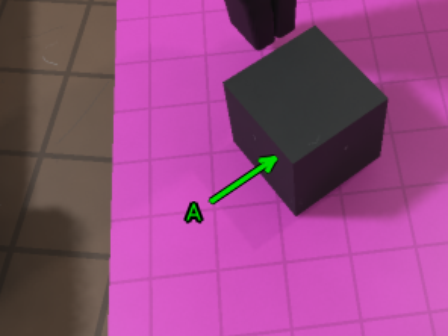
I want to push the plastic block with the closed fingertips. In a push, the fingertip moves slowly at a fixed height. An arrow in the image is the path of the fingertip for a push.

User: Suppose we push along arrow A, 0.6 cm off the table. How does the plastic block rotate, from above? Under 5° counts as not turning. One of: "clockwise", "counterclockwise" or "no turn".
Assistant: no turn
